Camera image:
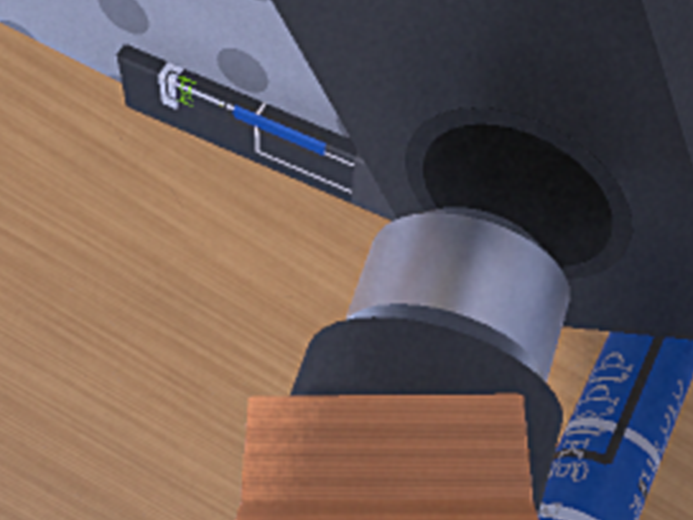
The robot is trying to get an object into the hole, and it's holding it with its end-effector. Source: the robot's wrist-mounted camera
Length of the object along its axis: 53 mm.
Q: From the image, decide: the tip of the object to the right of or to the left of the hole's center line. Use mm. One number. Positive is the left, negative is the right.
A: 0.9

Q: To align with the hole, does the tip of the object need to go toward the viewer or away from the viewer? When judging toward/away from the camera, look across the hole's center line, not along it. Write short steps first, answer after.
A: Tip at (476, 251), hole at (515, 199)
Gap along the axis ≈ 7.4 mm
Pushed straight in, it lands at (509, 189)
Its miss has a component of 6.2 px toward the viewer
Scale that way ≈ 6.79 px/mm
Offset = 6.2 / 6.79 = 0.9 mm
Final answer: Away

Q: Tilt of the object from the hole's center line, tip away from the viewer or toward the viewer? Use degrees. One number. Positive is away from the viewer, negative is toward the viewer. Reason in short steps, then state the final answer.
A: Tip at (476, 251)
10 mm back along its center line: (446, 349)
If it were straight, that would be at (430, 342)
The difference has a component of 0.1 px away from the viewer
At about 5.73 px/mm, that's 0.1 / 5.73 = 0.0 mm
Its rear end leans asin(0.0 / 10) = 0° that way
Final answer: 0

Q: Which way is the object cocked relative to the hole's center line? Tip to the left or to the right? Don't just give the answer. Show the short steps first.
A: Tip at (476, 251)
10 mm back along its center line: (446, 349)
If it were straight, that would be at (430, 342)
The difference has a component of 17.3 px to the right
At about 11.98 px/mm, that's 17.3 / 11.98 = 1.4 mm
Its rear end leans asin(1.4 / 10) = 8° that way, so its tip points to the left
Final answer: Left

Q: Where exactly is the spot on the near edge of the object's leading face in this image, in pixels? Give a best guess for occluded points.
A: (495, 215)

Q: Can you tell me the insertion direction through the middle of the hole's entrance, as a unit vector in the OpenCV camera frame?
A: [0.43, -0.81, 0.39]

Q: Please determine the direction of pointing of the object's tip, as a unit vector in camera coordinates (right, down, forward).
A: [0.29, -0.87, 0.39]

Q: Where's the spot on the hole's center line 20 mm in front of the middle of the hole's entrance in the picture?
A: (425, 376)

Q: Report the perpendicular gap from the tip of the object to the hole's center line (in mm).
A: 1.3 mm

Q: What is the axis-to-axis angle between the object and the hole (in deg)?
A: 8°
